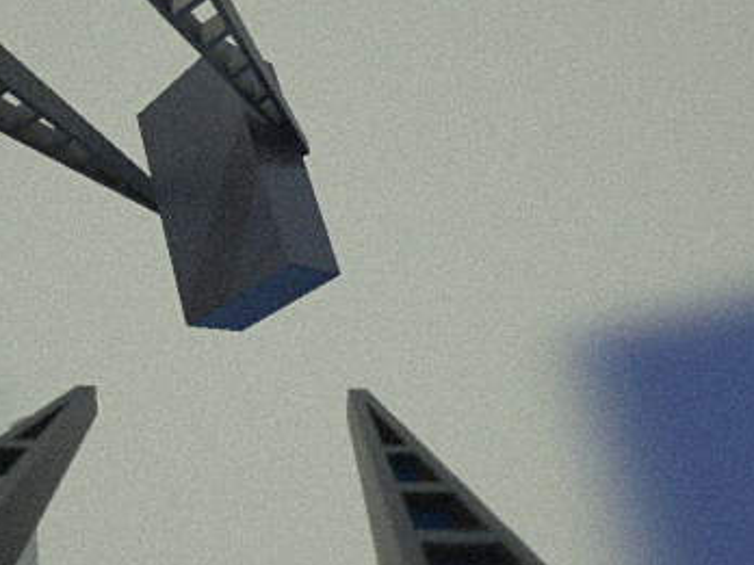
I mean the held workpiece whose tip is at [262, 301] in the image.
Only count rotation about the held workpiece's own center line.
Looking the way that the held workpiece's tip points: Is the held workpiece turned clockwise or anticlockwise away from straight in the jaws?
clockwise
